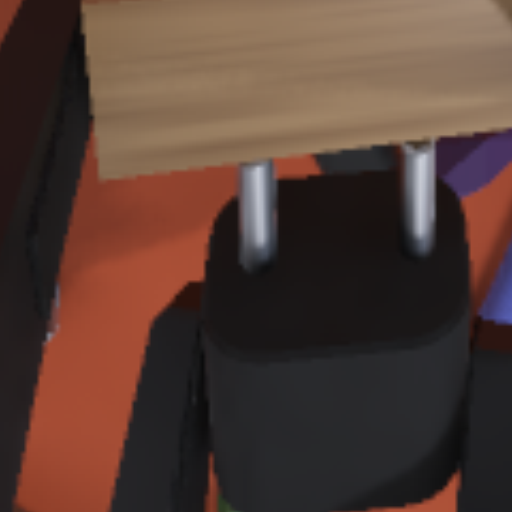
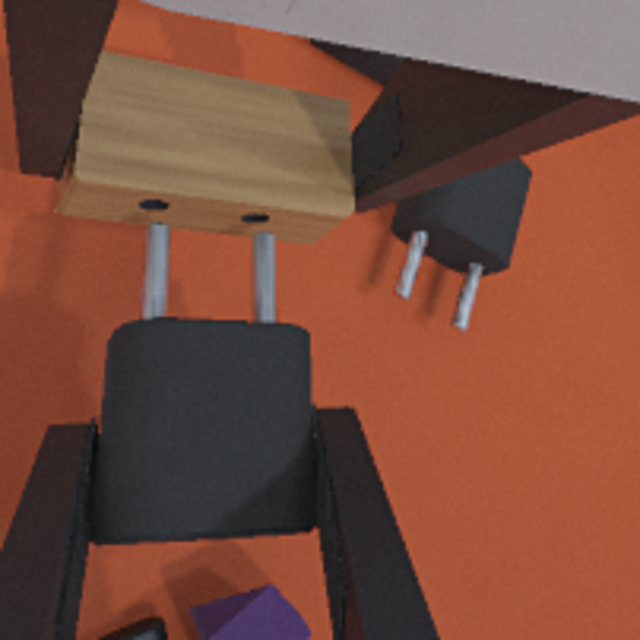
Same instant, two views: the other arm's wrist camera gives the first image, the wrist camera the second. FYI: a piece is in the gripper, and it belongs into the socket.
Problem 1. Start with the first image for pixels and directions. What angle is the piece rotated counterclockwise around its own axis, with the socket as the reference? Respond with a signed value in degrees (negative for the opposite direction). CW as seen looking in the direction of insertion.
+3.9

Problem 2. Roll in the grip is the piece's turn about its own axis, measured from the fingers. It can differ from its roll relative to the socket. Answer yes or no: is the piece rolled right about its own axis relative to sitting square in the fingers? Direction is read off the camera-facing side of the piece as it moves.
yes

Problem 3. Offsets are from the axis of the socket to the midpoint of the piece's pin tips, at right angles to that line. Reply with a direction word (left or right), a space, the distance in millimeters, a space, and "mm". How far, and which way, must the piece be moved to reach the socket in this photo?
left 0.8 mm

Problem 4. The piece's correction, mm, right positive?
-0.8 mm

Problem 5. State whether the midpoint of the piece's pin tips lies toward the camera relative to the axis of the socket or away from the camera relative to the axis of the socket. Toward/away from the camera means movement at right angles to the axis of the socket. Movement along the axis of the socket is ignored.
toward
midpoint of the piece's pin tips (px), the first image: (336, 142)
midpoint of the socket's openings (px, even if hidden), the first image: (329, 102)
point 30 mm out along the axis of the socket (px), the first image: (330, 280)
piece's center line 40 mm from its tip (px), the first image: (340, 369)
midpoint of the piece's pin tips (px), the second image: (212, 230)
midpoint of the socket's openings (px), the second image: (206, 212)
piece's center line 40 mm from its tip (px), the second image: (205, 474)
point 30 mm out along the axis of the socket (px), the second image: (198, 382)
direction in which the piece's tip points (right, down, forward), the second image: [-0.05, -0.88, 0.47]
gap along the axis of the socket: 4.1 mm
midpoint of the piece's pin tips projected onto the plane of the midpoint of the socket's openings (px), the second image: (213, 208)
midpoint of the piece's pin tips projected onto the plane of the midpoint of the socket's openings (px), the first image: (336, 115)
